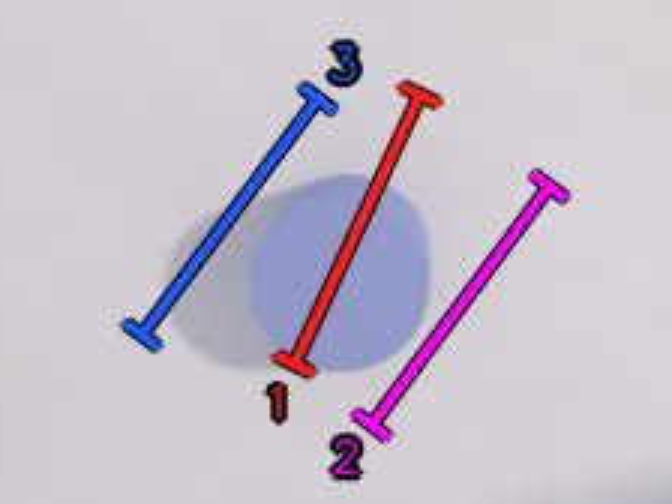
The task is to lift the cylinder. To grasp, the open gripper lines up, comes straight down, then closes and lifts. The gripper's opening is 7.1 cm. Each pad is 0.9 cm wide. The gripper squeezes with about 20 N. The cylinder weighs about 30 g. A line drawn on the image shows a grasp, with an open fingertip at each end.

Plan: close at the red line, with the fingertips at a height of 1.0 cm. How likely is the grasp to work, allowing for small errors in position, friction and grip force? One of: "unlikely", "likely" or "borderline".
likely
